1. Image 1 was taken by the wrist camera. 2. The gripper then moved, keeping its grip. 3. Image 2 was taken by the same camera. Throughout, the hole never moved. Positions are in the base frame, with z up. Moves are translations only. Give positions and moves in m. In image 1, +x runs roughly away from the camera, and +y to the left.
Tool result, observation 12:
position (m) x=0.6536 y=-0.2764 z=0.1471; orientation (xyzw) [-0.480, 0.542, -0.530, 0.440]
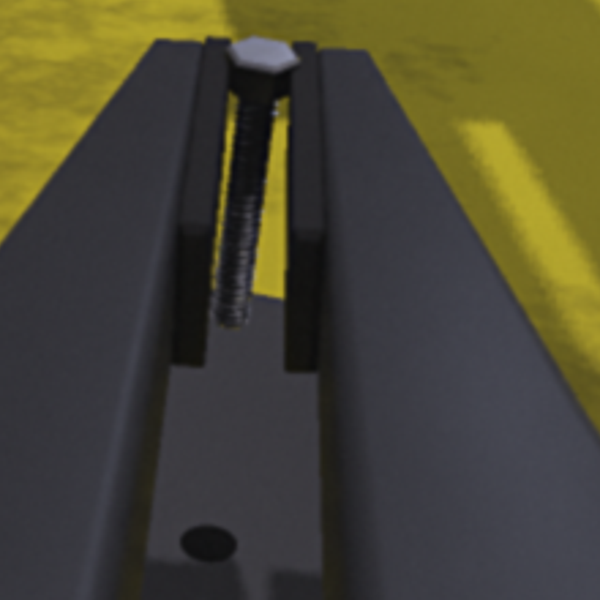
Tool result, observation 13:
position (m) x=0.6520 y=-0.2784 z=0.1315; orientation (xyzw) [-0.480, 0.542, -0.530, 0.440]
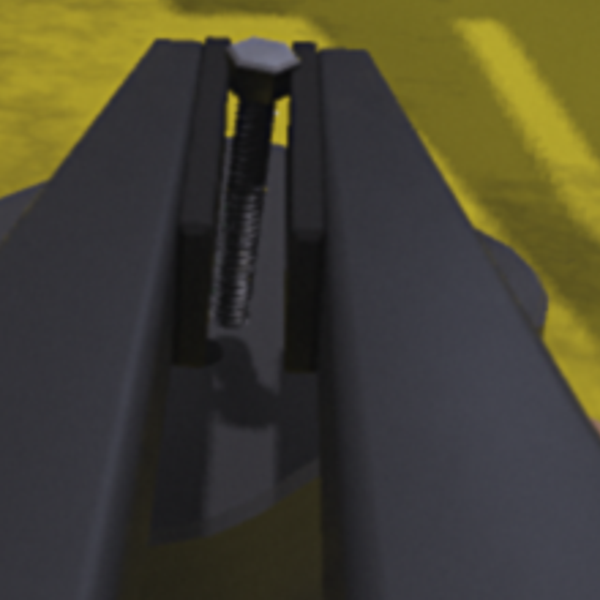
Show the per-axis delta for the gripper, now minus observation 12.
x=-0.0016 y=-0.0020 z=-0.0156
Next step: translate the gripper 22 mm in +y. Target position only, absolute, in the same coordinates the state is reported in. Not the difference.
x=0.6520 y=-0.2564 z=0.1315
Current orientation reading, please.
[-0.480, 0.542, -0.530, 0.440]
